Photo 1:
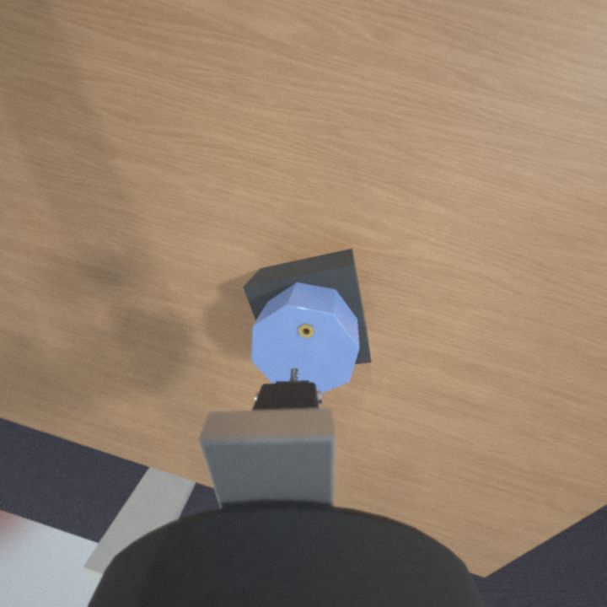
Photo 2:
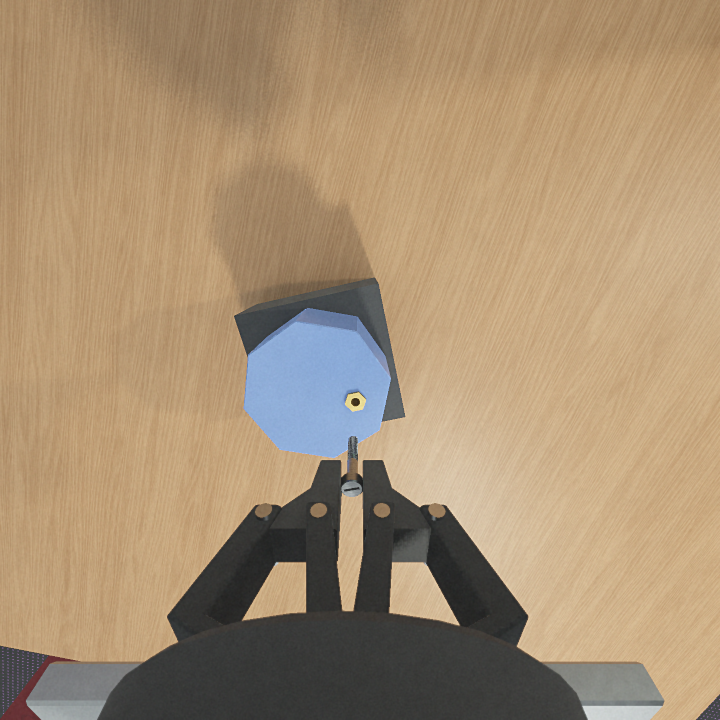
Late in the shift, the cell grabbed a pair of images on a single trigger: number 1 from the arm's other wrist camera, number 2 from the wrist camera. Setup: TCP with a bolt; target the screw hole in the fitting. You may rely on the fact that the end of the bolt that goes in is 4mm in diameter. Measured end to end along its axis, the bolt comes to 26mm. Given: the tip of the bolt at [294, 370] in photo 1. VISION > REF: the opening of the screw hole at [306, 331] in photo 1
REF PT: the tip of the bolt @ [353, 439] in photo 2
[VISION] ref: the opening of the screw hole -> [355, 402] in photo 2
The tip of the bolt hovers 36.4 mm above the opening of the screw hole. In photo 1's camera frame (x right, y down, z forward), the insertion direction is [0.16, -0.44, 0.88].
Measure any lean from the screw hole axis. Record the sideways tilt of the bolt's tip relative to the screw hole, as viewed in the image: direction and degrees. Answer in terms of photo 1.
Left, 6.5°
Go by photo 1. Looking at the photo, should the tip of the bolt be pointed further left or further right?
It should be pointed further right.
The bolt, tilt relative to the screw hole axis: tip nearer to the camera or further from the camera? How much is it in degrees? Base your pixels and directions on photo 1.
1.5° further
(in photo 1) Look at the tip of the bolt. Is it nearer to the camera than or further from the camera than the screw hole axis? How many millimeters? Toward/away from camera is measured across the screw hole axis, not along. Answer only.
0.7 mm further
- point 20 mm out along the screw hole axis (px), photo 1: [301, 350]
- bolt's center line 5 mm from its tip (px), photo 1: [294, 377]
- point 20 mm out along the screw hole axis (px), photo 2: [355, 421]
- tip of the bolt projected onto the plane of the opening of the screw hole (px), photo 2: [354, 400]
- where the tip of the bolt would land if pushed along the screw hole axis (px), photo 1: [304, 332]
